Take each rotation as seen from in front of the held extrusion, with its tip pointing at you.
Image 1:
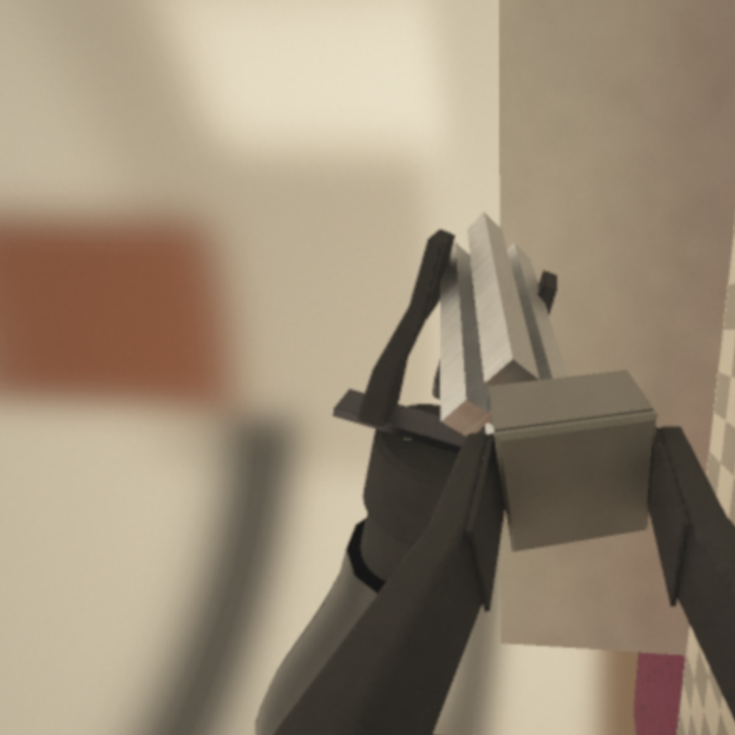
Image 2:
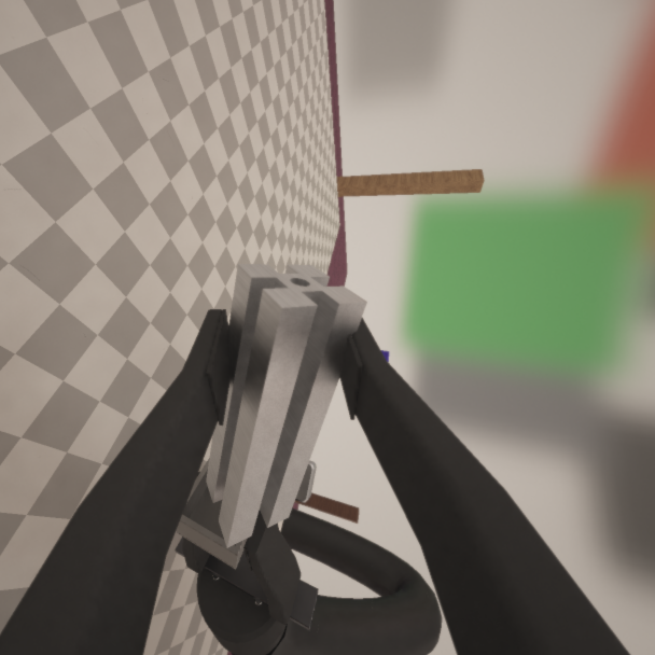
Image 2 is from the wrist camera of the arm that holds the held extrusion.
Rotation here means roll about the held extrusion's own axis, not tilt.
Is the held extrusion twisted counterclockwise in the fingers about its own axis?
No
